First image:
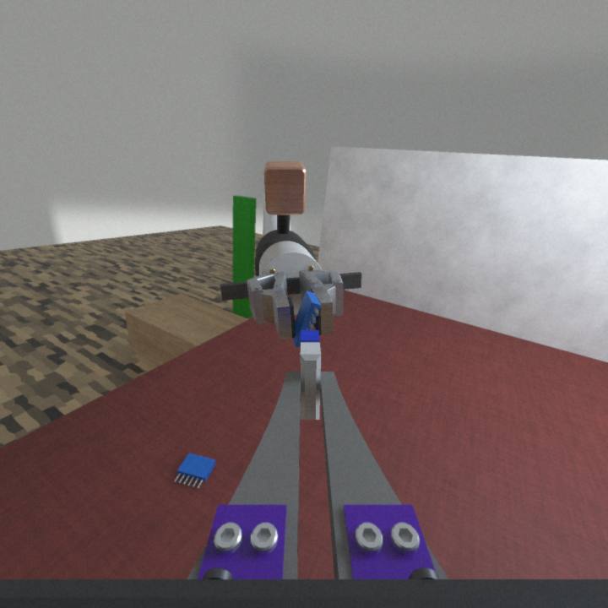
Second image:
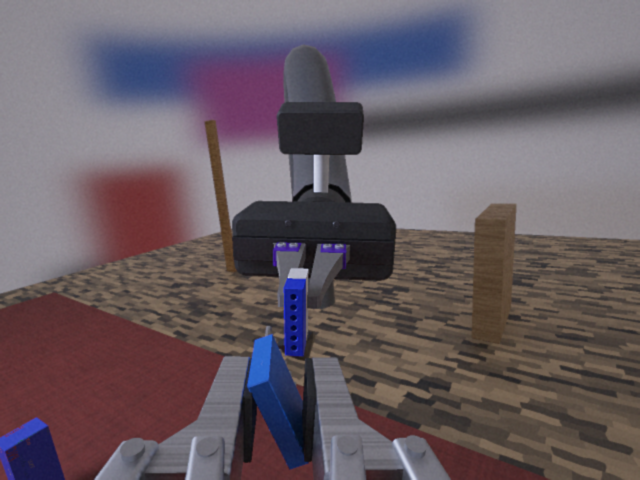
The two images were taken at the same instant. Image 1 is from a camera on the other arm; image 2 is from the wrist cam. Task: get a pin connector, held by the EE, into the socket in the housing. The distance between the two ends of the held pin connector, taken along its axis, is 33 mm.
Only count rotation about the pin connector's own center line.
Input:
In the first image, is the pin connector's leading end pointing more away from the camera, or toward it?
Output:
toward
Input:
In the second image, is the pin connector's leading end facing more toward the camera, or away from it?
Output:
away
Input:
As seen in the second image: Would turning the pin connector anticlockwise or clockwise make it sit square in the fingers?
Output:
clockwise
